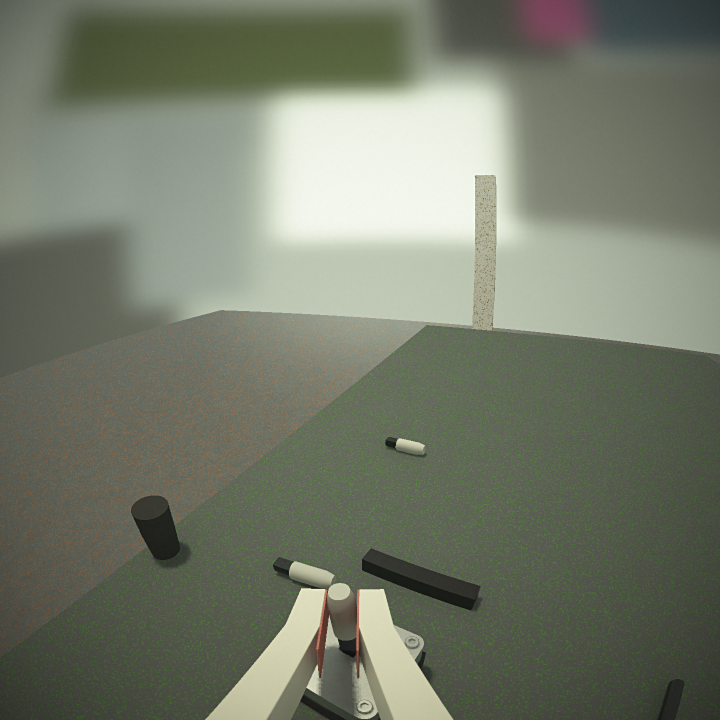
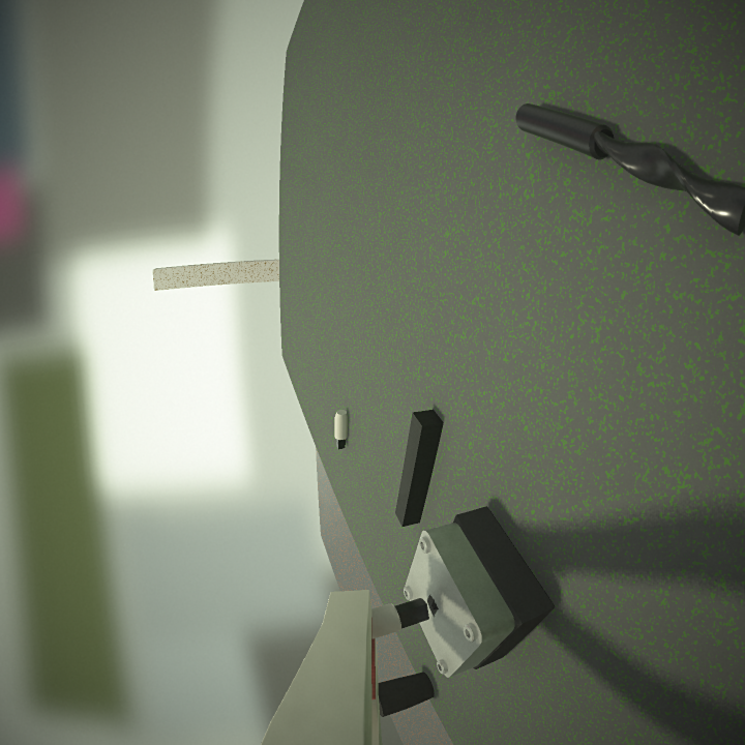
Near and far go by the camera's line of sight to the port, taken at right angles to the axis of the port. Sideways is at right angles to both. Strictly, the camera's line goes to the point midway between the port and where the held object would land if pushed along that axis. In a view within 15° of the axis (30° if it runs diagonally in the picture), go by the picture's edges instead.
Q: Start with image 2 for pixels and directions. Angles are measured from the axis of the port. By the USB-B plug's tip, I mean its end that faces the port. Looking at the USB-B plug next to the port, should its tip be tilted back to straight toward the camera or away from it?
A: Its tip should be tilted back away from the camera.
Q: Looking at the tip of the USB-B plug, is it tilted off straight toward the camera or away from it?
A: Toward
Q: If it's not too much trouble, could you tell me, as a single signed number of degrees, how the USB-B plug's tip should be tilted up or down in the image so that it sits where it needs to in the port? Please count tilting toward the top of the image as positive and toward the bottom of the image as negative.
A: -2°
